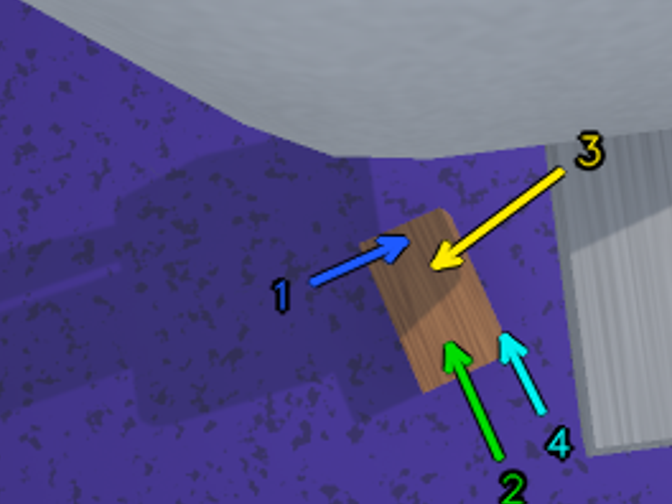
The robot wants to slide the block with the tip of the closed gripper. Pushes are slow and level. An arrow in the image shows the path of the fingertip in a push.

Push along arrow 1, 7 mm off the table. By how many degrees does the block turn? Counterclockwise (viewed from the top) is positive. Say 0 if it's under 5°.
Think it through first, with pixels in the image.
The push goes from (313, 282) to (403, 241).
In the image, it goes mostly right.
The center of mass is at (437, 298).
The push's line passes above the center of mass.
Pushing right, above the center of mass, turns it clockwise.
Answer: -27
